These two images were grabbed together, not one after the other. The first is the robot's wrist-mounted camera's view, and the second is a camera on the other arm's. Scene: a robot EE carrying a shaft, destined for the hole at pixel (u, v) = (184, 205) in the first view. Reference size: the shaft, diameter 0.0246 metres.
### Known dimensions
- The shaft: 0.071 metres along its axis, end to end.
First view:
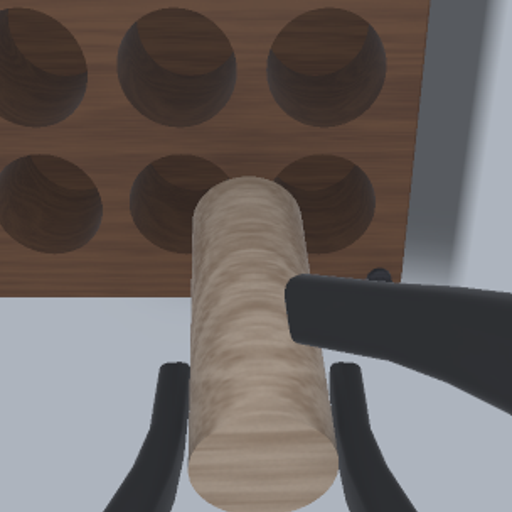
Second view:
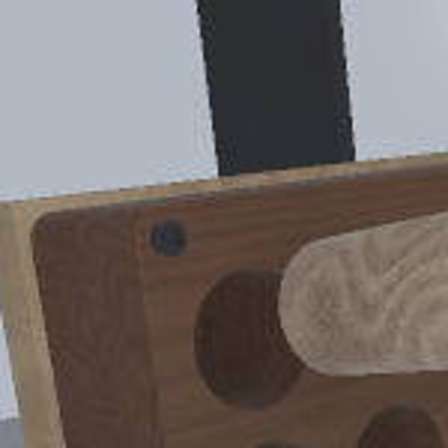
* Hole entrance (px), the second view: (384, 310)

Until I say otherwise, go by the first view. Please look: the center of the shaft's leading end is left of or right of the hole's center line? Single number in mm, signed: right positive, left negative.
14.5
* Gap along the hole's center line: 3.0 mm
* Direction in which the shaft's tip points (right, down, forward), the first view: [-0.05, -0.64, 0.76]
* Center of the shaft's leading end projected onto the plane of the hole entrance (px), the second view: (325, 306)
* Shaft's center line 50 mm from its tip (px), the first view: (257, 380)

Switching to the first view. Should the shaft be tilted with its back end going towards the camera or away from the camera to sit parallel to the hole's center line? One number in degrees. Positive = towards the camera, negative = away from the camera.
6.5

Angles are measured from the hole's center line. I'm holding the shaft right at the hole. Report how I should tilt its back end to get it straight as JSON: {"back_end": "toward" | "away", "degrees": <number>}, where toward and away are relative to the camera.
{"back_end": "toward", "degrees": 6.5}
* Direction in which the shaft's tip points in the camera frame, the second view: [-0.60, -0.02, 0.80]

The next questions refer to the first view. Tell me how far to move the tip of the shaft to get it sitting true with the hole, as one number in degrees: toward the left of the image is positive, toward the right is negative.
-3.6°

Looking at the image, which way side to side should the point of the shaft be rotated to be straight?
Right
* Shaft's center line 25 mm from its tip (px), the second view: (426, 294)
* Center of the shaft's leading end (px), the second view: (336, 307)
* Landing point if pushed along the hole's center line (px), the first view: (247, 217)

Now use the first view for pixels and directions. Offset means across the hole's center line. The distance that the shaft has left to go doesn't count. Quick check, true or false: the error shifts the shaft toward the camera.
False

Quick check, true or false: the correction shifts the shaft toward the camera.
True
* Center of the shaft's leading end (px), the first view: (247, 224)
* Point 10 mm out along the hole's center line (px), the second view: (421, 311)

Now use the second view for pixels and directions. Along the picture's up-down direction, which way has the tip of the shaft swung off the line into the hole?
Downward
